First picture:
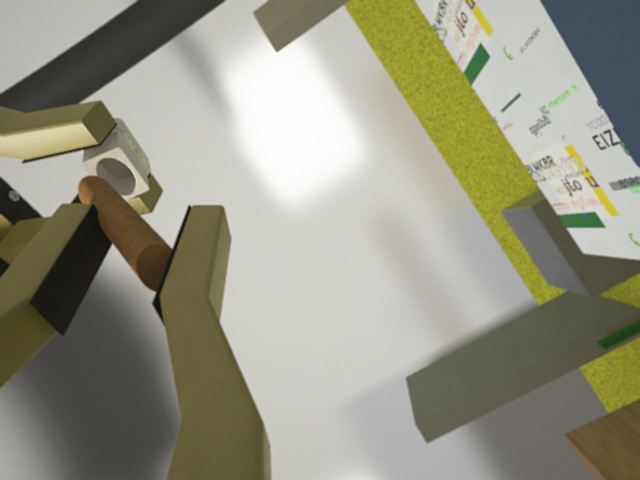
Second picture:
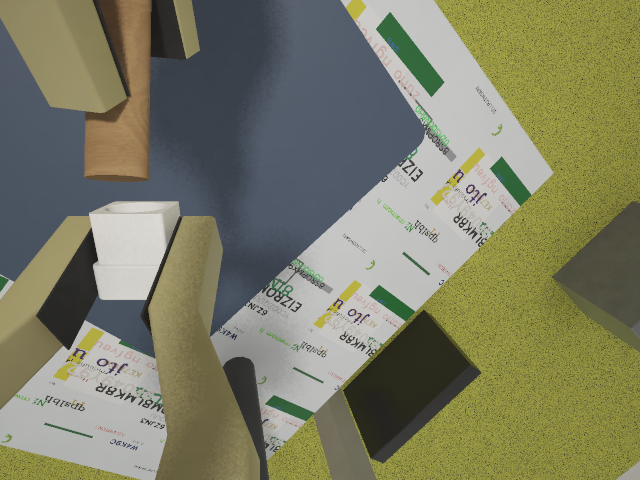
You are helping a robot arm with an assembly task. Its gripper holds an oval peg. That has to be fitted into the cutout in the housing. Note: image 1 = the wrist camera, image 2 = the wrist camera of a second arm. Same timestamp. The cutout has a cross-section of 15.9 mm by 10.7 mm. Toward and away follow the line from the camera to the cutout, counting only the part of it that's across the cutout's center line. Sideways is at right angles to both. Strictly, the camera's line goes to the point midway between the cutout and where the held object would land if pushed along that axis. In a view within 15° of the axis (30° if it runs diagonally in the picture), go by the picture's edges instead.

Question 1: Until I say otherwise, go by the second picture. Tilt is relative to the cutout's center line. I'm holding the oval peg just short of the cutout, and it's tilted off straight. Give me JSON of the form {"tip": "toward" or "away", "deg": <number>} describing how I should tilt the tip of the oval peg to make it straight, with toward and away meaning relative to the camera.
{"tip": "away", "deg": 17}
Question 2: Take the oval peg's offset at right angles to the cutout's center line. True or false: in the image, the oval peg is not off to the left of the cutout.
False
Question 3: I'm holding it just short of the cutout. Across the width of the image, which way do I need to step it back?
To the right.
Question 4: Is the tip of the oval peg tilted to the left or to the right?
The tip is tilted to the left.
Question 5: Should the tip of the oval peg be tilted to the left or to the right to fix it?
The tip should be tilted to the right.
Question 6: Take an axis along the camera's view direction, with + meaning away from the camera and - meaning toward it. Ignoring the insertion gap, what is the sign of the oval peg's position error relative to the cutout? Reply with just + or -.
-
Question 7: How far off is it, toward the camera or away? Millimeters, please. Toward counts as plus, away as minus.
+5.2 mm
